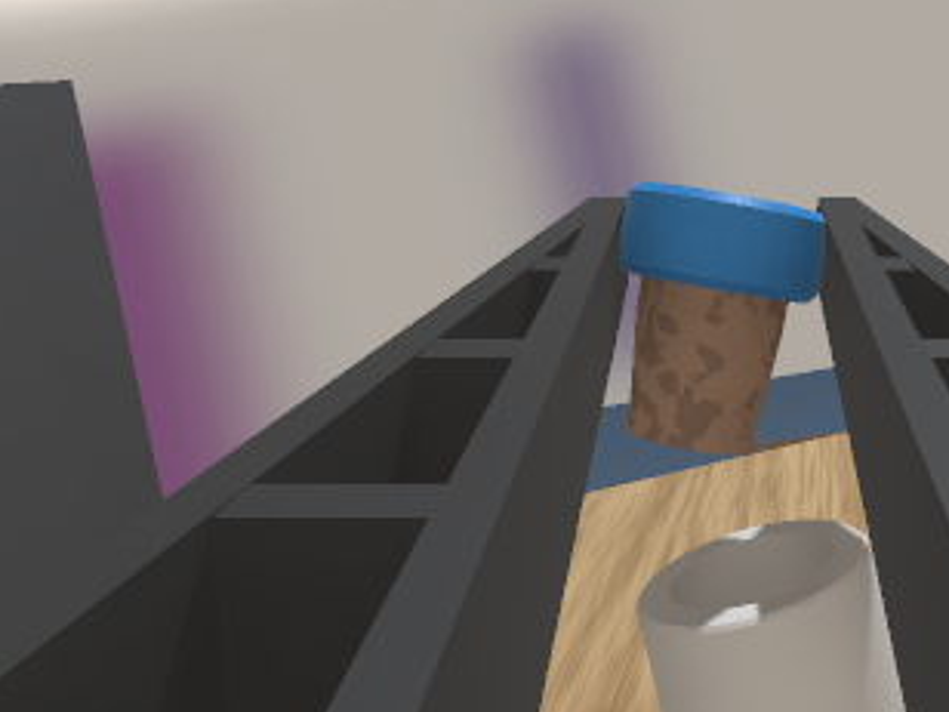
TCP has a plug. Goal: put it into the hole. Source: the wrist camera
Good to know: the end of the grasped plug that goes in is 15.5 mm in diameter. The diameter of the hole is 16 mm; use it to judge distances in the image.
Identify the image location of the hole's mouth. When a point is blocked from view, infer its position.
(751, 568)
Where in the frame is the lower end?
(689, 439)
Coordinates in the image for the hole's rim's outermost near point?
(761, 601)
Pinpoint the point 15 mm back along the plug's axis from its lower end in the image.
(714, 292)
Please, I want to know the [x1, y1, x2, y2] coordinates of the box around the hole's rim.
[670, 531, 833, 609]
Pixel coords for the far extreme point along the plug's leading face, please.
(685, 429)
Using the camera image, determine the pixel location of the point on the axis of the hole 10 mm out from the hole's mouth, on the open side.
(725, 463)
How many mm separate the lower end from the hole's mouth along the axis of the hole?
11.0 mm
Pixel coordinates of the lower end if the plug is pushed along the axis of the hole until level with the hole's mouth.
(715, 546)
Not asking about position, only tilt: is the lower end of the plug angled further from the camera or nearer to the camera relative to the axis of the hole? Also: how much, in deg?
5 degrees nearer
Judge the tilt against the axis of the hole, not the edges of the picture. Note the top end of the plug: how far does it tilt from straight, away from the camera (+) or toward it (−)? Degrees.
5°
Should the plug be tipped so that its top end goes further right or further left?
left
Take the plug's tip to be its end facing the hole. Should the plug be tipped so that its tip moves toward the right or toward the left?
Its tip should move toward the right.
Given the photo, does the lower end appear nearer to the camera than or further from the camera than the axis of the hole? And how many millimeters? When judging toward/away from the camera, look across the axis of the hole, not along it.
8.7 mm further
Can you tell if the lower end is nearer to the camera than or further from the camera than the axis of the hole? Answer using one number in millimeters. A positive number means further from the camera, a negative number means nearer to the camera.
+8.7
